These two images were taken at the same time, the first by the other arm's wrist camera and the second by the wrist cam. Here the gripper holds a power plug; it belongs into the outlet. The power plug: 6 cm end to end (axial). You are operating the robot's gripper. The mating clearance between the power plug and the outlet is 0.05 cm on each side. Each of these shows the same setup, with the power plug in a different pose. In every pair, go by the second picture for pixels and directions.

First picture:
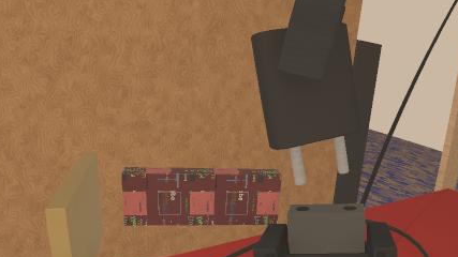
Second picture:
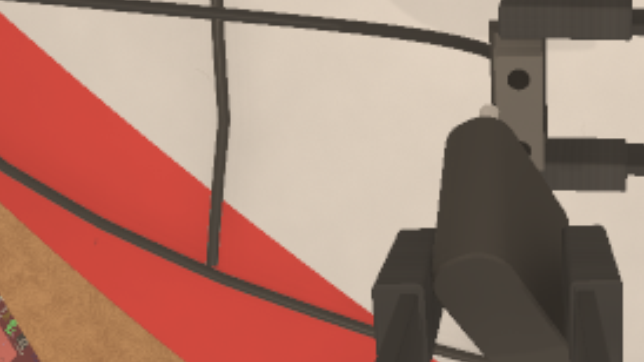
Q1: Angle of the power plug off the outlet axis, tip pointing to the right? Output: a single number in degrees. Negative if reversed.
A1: 0
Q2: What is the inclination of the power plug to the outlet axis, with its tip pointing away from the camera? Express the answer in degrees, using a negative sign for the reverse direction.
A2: -7
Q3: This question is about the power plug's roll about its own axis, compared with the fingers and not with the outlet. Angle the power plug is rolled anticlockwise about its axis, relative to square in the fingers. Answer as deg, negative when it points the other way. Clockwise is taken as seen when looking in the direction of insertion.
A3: 27
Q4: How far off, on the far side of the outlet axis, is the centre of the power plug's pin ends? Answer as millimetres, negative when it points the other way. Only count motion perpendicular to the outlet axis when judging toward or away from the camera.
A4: 1.1
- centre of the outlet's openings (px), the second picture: [519, 116]
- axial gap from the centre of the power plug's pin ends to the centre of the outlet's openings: 11.8 mm

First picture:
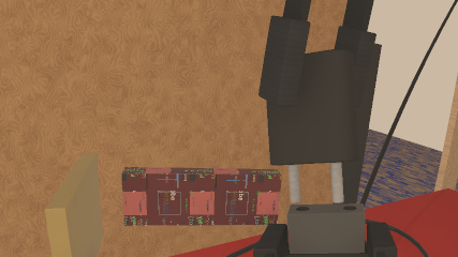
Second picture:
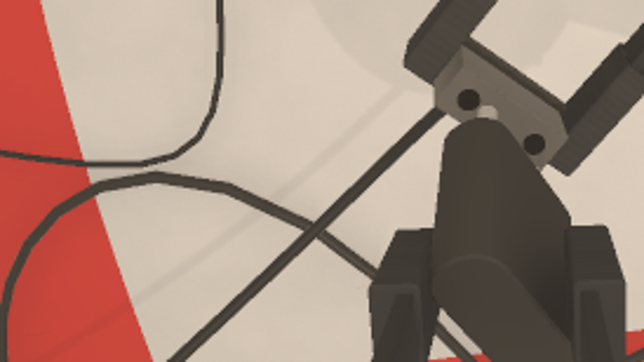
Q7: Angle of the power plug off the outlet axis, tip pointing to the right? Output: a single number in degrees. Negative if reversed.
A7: 7
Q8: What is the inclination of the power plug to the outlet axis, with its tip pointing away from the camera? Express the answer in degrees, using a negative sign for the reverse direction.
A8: -10
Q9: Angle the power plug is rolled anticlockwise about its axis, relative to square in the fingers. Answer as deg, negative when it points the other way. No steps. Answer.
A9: 30
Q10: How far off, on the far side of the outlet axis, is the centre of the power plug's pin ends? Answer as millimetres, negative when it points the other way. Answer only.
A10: 4.5
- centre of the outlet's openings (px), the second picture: [501, 122]
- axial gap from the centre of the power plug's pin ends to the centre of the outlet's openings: 1.6 mm
